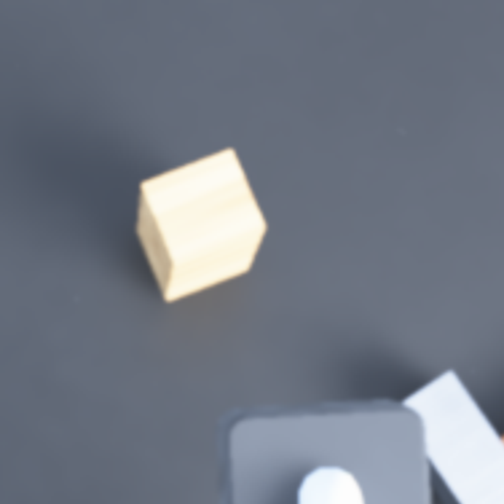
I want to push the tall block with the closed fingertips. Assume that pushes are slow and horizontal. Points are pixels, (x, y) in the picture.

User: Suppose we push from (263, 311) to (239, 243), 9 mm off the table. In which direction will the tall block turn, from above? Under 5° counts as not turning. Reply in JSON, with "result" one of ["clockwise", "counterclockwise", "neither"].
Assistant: {"result": "counterclockwise"}
